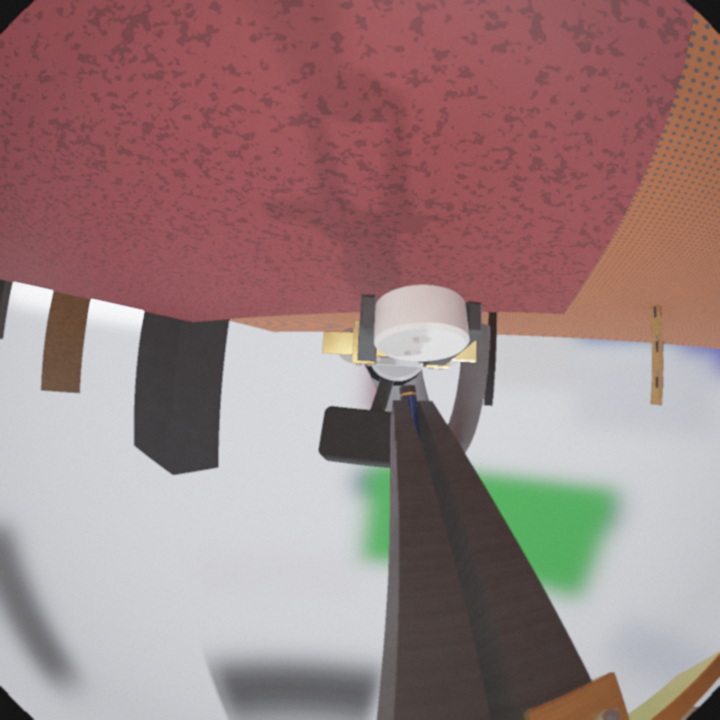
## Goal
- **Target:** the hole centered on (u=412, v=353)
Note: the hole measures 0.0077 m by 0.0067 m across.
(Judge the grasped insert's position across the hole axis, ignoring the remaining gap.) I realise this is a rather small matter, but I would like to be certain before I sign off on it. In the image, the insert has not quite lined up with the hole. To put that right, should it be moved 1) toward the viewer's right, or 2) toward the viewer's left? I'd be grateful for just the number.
1
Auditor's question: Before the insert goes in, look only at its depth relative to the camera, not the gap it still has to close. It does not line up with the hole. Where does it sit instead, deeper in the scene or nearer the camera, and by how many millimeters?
Deeper in the scene, 4.6 mm
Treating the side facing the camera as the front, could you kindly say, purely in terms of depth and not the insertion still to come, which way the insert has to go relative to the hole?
Toward the front
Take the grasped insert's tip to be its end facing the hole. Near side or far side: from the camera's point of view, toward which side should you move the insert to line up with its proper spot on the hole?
Near side
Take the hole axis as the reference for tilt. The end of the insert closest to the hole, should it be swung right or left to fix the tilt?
It should be swung right.
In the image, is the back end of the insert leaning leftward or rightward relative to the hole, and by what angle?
Rightward, 6.6°
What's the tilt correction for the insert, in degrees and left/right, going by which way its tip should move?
6.6° right
